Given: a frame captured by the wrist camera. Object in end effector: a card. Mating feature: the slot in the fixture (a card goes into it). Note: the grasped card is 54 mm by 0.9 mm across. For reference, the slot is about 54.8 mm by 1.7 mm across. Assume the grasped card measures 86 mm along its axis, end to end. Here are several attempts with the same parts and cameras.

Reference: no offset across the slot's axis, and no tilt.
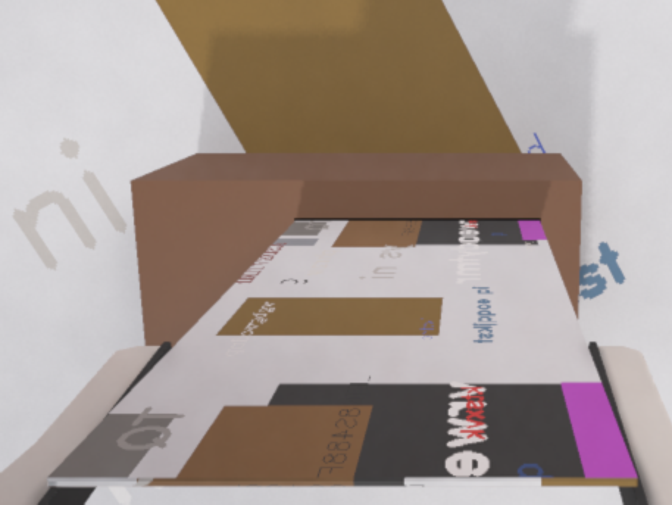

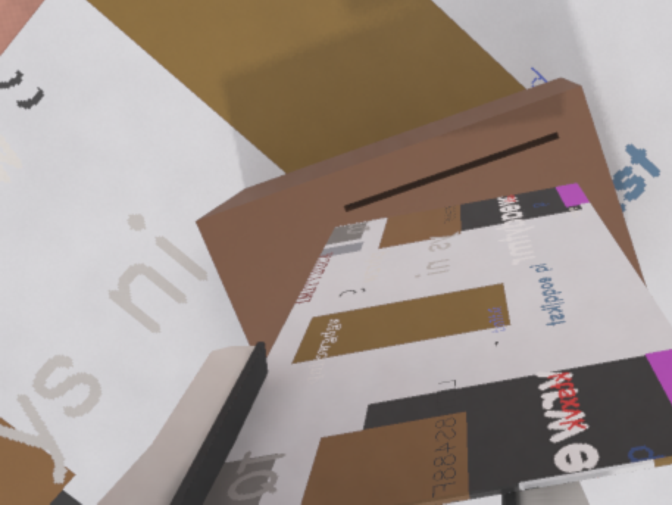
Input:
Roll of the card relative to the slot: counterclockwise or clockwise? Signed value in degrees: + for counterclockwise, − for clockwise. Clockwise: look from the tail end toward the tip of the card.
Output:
-9
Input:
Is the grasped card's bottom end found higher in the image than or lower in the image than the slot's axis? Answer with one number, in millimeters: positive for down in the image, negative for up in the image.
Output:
4.6
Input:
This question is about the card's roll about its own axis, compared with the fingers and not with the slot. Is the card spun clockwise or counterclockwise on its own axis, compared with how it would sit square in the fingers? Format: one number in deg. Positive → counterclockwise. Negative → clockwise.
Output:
10
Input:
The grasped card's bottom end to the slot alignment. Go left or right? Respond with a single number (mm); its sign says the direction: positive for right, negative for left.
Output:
-1.6
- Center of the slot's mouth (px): [450, 172]
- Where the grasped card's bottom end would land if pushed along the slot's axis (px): [457, 191]
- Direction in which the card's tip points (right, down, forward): [-0.02, -0.23, 0.97]
